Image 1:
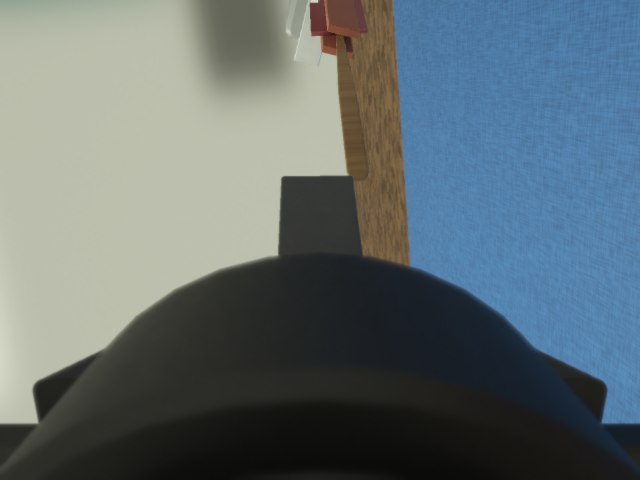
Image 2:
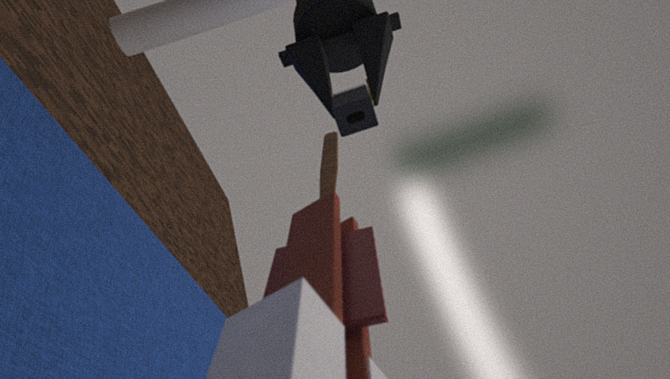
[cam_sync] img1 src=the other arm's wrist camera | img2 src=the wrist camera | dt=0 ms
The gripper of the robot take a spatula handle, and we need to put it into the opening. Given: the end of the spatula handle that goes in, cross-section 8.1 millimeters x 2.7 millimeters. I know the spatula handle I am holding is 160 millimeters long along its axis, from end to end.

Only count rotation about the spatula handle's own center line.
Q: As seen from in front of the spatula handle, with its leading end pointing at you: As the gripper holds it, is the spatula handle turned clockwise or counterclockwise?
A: counterclockwise

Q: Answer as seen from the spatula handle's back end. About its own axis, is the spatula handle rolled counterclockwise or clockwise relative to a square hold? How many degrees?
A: clockwise, 18 degrees

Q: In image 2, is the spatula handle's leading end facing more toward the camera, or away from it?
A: away

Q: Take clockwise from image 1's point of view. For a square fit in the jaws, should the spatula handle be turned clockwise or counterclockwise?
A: clockwise

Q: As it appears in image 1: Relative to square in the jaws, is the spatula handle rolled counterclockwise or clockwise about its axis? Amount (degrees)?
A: counterclockwise, 18 degrees
